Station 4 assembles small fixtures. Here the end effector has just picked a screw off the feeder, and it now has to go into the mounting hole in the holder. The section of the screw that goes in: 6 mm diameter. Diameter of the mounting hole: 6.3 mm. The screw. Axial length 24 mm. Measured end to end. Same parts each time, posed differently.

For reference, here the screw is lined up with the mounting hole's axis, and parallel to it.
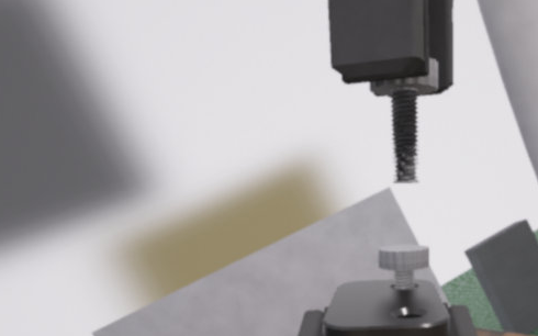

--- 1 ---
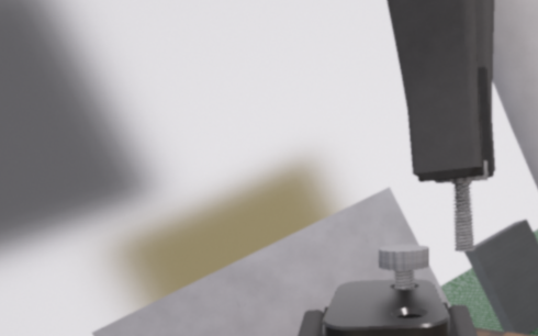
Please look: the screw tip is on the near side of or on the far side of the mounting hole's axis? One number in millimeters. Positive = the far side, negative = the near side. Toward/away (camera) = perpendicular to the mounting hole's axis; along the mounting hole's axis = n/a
31

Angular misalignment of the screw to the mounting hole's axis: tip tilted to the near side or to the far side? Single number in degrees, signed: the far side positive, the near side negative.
-1

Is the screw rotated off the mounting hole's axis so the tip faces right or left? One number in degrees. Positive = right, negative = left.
2

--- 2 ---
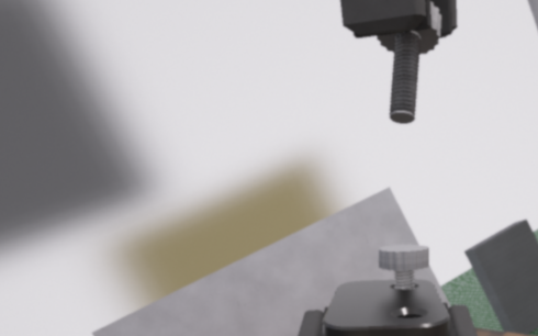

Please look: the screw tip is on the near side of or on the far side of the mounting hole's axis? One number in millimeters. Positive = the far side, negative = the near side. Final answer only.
4

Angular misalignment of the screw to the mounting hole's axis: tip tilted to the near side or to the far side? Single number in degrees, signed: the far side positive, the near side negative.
-18

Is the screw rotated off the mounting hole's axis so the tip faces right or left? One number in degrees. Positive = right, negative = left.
-5

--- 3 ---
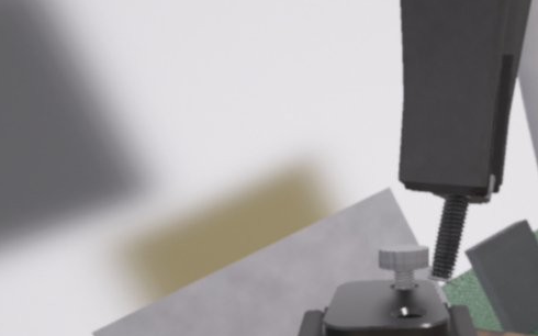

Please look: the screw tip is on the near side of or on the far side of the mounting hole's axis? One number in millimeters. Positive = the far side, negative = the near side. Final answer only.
-2

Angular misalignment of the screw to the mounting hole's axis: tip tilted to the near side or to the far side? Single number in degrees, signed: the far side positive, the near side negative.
-14

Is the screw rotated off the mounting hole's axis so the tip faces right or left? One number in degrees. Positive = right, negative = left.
-13

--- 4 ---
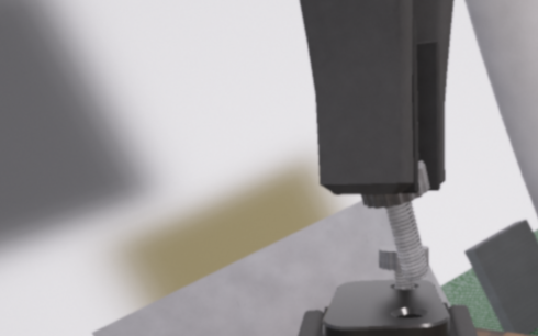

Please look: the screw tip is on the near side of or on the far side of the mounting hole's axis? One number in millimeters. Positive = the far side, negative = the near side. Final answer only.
2

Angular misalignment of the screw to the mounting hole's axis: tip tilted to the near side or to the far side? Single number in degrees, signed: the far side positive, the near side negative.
16

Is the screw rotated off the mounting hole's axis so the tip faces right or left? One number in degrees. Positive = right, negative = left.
12

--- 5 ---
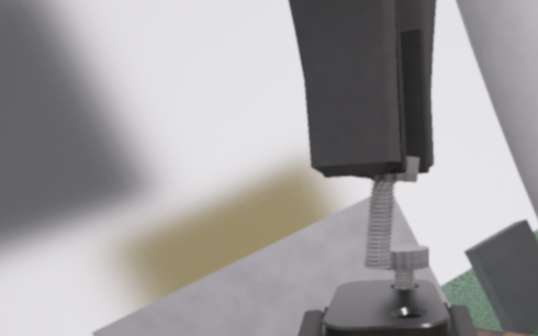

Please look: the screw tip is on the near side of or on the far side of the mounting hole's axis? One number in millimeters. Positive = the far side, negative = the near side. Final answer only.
0

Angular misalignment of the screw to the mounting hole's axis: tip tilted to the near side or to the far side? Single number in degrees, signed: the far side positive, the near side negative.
2

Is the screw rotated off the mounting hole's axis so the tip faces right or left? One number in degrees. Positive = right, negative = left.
-7
